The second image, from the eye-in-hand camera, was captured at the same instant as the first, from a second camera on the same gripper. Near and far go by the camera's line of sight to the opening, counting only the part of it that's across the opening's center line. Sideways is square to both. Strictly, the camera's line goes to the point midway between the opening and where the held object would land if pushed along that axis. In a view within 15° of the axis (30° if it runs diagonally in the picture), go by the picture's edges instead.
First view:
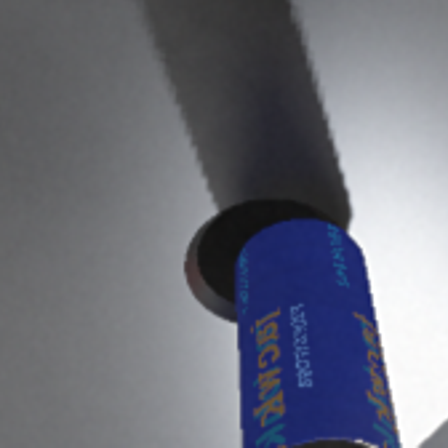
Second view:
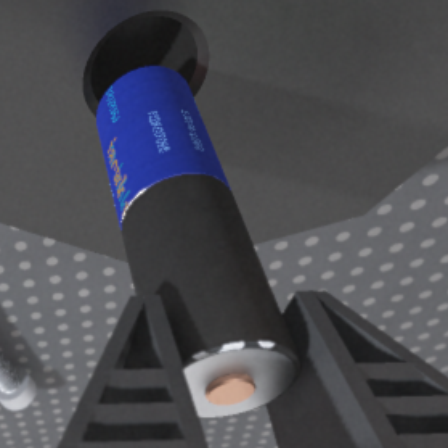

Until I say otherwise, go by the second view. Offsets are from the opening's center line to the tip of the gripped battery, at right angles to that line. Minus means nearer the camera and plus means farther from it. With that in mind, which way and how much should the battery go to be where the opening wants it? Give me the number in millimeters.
-4.6 mm
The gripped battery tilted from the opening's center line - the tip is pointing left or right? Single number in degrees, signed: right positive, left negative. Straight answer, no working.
-1
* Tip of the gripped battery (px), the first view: [301, 269]
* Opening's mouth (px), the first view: [267, 264]
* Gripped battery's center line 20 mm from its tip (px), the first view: [316, 400]
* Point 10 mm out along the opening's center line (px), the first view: [274, 323]
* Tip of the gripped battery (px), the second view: [142, 111]
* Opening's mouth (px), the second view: [144, 75]
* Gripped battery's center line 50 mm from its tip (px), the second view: [202, 301]
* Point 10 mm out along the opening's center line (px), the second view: [153, 105]
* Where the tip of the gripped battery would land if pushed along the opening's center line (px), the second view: [139, 99]
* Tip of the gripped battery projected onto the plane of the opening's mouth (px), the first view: [297, 248]
